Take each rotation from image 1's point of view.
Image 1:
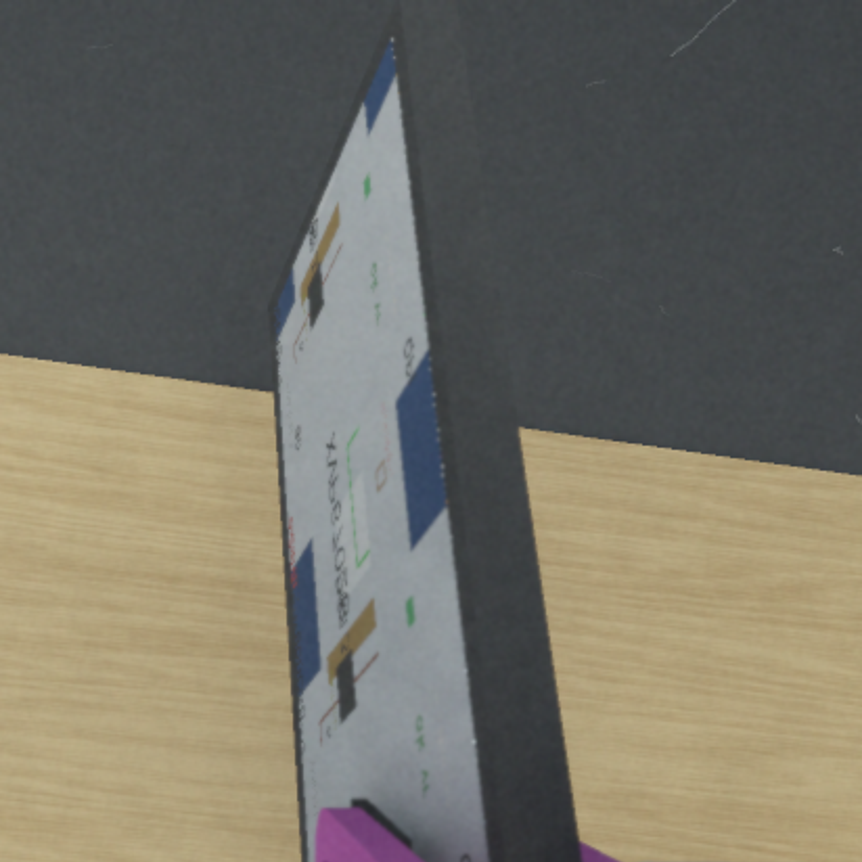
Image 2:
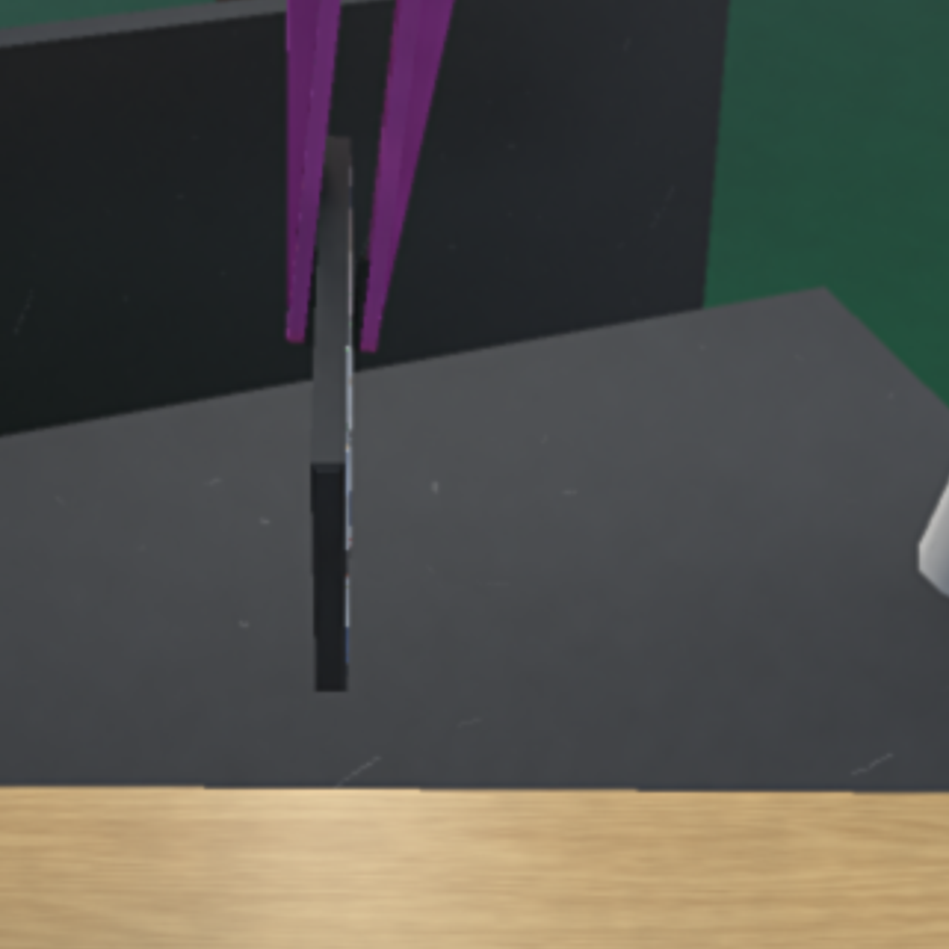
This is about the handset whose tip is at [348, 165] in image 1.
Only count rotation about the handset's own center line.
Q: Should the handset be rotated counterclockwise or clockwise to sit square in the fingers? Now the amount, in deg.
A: Counterclockwise, 7°

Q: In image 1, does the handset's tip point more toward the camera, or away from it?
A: Away
